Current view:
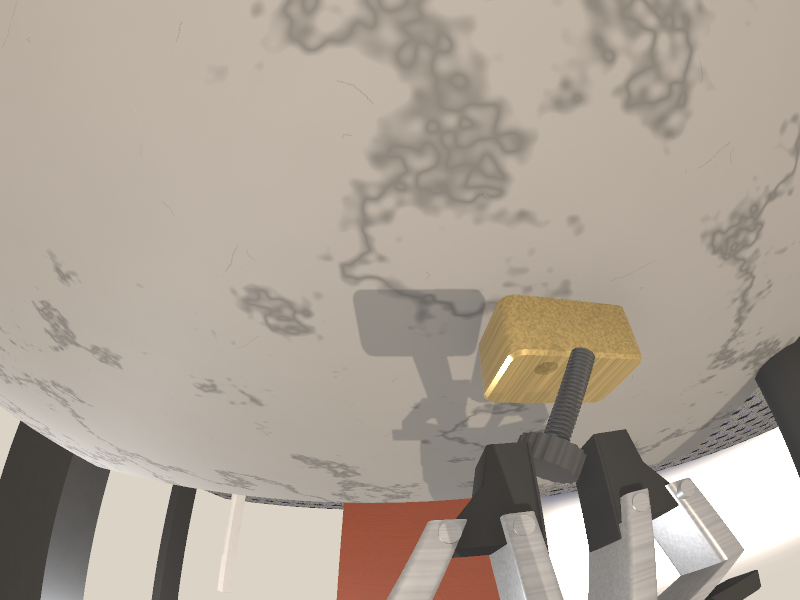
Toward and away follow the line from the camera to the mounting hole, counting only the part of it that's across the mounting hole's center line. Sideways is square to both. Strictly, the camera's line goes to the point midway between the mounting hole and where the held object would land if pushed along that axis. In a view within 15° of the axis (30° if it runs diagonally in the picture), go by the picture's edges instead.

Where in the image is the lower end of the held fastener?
(583,354)
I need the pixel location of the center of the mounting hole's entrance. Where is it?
(546,368)
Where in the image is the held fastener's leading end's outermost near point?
(582,347)
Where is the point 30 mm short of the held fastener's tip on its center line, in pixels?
(553,445)
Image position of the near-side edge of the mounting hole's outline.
(544,362)
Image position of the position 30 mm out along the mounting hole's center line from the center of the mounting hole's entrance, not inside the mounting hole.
(560,444)
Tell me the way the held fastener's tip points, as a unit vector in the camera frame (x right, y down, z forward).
[0.48, -0.73, 0.48]
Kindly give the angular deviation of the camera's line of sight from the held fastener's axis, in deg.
57 degrees
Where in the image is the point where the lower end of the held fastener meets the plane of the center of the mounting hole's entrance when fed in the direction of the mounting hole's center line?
(574,324)
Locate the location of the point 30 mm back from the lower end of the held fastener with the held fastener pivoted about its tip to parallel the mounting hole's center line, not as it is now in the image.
(606,448)
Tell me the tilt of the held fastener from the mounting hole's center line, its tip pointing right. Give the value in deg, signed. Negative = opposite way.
28
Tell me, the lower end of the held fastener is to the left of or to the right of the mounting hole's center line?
right
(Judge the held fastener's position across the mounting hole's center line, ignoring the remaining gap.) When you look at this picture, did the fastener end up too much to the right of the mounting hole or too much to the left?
right
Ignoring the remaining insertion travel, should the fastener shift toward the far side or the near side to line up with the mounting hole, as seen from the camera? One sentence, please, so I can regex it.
It should shift toward the far side.
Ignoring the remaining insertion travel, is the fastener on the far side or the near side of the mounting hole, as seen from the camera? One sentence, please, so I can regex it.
It is on the near side.
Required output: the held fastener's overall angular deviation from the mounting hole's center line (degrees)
28 degrees
